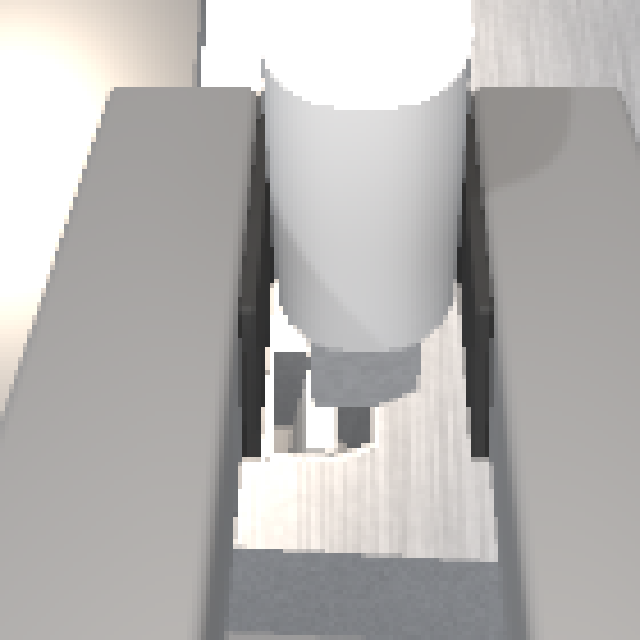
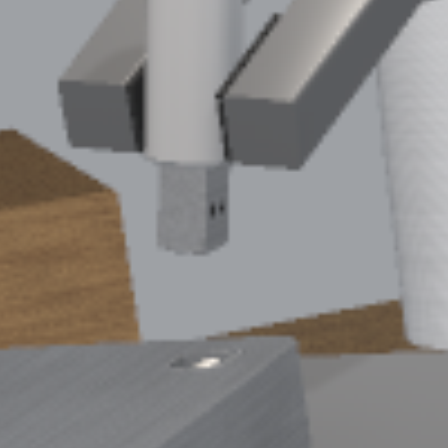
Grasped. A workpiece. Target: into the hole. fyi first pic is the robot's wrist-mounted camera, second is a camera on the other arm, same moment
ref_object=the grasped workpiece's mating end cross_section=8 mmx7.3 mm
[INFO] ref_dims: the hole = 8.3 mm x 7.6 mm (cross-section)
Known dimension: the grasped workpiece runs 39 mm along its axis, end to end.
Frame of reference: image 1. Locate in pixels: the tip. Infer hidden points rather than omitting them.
[365, 354]
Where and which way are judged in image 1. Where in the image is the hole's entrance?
[322, 404]
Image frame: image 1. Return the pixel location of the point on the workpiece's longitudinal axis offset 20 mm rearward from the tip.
[365, 198]
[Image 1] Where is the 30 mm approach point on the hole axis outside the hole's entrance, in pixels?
[388, 179]
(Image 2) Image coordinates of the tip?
[191, 247]
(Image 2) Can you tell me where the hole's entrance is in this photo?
[202, 360]
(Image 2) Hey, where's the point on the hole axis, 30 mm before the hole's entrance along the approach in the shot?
[169, 138]
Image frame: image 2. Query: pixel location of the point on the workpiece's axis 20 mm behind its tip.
[193, 98]
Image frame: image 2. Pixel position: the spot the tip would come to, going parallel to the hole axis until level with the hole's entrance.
[206, 352]
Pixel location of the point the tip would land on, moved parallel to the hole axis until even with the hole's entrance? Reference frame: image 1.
[334, 453]
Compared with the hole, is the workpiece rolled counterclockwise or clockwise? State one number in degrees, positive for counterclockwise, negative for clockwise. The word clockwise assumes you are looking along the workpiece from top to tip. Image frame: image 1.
-1
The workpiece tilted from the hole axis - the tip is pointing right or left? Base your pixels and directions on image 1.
right
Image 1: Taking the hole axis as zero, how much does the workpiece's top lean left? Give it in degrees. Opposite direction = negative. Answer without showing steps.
+8
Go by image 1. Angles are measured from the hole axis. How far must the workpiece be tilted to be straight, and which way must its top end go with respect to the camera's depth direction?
4 degrees, top end away from the camera
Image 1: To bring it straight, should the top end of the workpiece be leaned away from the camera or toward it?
Lean it 4 degrees away from the camera.
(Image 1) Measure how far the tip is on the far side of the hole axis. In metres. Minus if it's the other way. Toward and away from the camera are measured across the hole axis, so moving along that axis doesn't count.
-0.0035
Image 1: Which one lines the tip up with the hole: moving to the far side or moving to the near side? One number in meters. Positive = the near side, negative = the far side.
-0.0035
